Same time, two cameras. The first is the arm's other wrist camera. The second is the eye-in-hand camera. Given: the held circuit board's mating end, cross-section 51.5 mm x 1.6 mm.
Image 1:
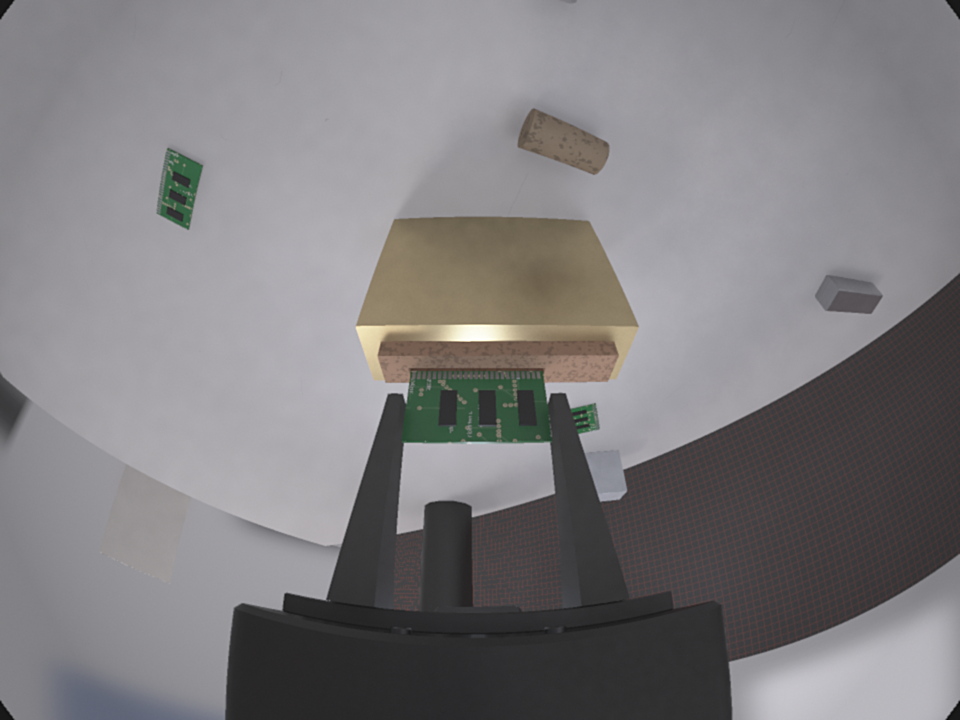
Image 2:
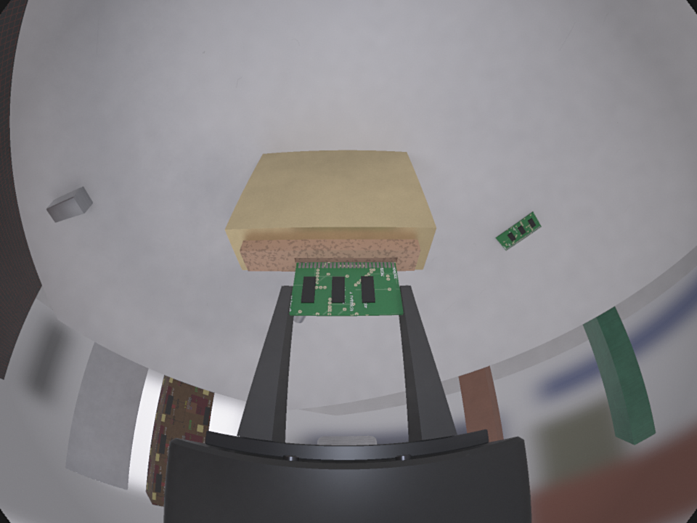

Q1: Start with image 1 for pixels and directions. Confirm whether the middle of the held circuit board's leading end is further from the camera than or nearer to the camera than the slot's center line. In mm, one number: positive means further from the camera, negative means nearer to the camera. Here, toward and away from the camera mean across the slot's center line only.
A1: -1
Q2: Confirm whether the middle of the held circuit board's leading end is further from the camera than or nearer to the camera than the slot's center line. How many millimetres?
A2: nearer, 1 mm
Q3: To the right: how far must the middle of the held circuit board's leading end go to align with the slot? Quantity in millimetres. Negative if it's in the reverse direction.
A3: 0
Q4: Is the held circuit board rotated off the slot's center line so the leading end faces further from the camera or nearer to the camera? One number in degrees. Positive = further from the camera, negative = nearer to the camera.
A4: 0
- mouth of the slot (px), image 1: [476, 371]
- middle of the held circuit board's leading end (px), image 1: [476, 372]
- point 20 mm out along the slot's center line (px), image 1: [477, 414]
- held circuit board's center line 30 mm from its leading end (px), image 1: [476, 440]
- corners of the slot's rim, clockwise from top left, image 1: [408, 368], [545, 368], [543, 373], [410, 374]
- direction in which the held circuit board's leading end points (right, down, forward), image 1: [-0.01, -0.76, 0.65]
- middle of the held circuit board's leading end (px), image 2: [346, 262]
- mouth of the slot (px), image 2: [346, 260]
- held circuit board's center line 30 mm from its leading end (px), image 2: [346, 313]
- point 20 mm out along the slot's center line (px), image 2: [346, 292]
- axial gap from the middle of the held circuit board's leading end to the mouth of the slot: 1 mm
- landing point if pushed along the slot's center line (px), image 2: [346, 261]
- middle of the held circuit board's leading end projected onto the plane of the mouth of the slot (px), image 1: [476, 369]
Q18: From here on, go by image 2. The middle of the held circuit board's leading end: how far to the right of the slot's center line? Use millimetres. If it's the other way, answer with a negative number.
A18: 0
